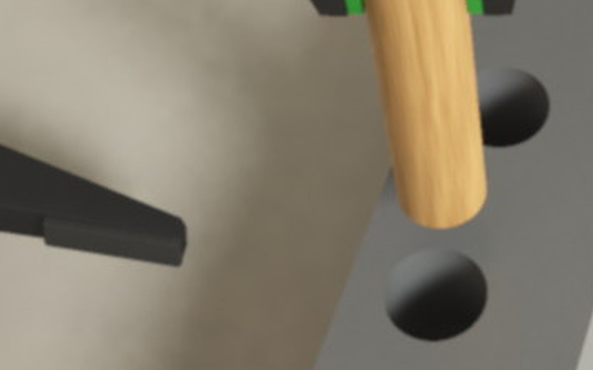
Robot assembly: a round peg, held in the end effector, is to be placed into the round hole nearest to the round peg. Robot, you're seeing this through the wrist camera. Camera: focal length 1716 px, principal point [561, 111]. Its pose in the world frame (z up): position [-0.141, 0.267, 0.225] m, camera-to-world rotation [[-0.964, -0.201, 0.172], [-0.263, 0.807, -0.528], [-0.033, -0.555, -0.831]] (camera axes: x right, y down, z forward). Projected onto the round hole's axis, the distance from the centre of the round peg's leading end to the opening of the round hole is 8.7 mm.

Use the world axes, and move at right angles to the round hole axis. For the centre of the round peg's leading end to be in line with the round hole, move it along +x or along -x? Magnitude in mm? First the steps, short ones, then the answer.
Move right ≈ -3.3 mm, along [-0.89, -0.45, 0.00]
Move farther from the camera ≈ -10.1 mm, along [0.45, -0.89, 0.00]
x: -3.3 × -0.89 + -10.1 × 0.45 = -1.6 mm
Answer: -x, 1.6 mm
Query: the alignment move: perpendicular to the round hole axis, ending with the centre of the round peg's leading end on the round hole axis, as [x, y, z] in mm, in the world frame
[-1.6, 10.5, 0.0]
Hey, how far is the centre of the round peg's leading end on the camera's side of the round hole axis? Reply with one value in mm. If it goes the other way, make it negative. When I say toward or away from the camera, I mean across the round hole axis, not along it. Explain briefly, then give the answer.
Tip at [441, 191], round hole at [435, 294]
Gap along the axis ≈ 8.7 mm
Pushed straight in, it lands at [447, 224]
Its miss has a component of 66.4 px farther from the camera
Scale that way ≈ 6.59 px/mm
Offset = 66.4 / 6.59 = 10.1 mm
Answer: -10.1
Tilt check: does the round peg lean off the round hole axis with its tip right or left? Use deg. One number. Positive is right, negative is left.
-1
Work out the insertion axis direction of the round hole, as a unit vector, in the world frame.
[0.00, 0.00, -1.00]
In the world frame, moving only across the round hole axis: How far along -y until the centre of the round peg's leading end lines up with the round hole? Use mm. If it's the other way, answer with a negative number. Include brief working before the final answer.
Move right ≈ -3.3 mm, along [-0.89, -0.45, 0.00]
Move farther from the camera ≈ -10.1 mm, along [0.45, -0.89, 0.00]
y: -3.3 × -0.45 + -10.1 × -0.89 = 10.5 mm
Answer: -10.5
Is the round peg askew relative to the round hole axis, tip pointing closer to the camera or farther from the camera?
closer
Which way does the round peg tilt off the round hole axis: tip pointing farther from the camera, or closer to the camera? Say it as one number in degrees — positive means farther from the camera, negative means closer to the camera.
-3
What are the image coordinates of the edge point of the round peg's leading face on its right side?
[485, 183]
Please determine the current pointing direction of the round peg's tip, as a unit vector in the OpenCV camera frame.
[0.02, 0.60, 0.80]
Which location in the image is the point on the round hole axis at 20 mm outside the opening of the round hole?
[420, 217]
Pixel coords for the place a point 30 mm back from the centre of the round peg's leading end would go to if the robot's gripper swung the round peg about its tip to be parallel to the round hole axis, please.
[418, 56]
